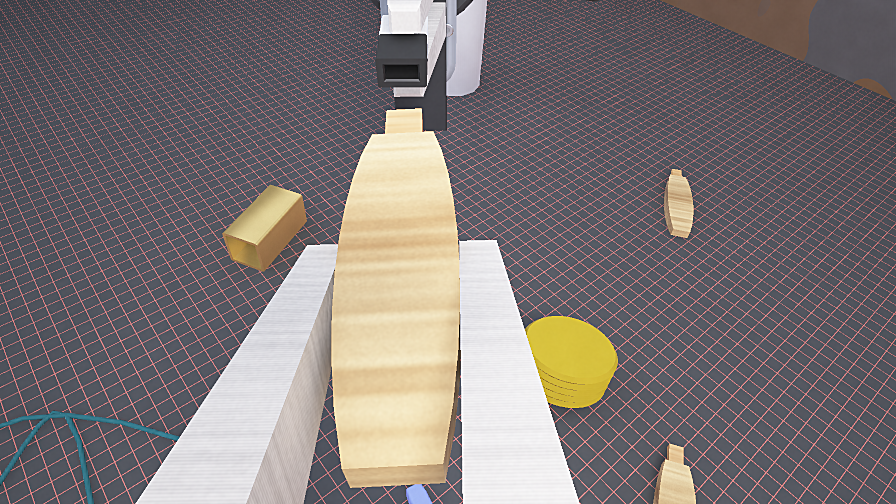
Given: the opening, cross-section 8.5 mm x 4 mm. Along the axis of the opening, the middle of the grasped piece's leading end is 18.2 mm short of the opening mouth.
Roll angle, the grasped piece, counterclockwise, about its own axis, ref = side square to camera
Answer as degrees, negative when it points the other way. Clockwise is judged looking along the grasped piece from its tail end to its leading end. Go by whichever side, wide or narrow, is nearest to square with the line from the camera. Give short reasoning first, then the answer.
Across its leading end, its midline runs from (388, 116) to (421, 114)
Square to the camera, that would run from (388, 115) to (421, 116)
So it's rolled about 7° counterclockwise
=> 7
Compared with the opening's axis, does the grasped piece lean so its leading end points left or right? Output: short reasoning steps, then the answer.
Leading end at (404, 115)
50 mm back along its center line: (400, 277)
If it were straight, that would be at (391, 281)
The difference has a component of 8.2 px right
At about 5.64 px/mm, that's 8.2 / 5.64 = 1.5 mm
Its tail end leans asin(1.5 / 50) = 2° that way, so its leading end points left
=> Left
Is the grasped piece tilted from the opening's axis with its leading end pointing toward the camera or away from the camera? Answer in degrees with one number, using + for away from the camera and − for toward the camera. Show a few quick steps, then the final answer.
If it were straight, the grasped piece would be seen about 35° from end-on
It's seen about 34° from end-on
Its tail end leans 35 - 34 = 1° toward the camera, so its leading end points away from the camera
=> 1
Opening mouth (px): (401, 73)
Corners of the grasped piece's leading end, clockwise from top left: (387, 110), (421, 108), (422, 121), (389, 123)
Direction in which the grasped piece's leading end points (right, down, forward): [-0.04, -0.74, 0.68]
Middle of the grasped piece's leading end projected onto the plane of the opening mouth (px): (408, 74)
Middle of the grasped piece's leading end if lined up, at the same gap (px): (397, 114)
